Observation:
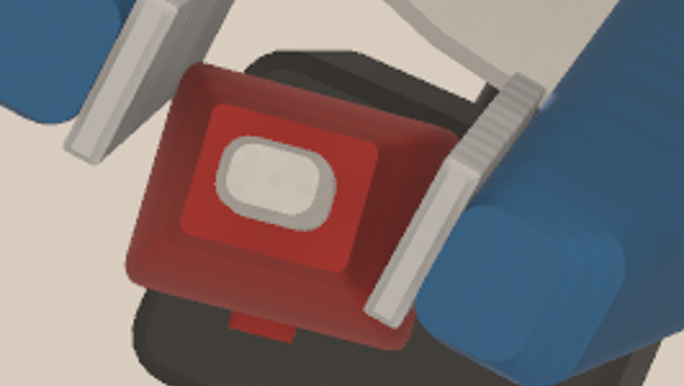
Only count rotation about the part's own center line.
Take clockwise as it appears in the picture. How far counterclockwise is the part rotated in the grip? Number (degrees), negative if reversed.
14.0

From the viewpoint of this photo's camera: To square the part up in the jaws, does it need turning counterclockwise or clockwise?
clockwise

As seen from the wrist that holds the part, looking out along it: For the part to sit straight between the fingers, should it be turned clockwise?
no

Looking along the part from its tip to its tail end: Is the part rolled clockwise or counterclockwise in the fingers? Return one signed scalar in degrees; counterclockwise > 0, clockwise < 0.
14.0
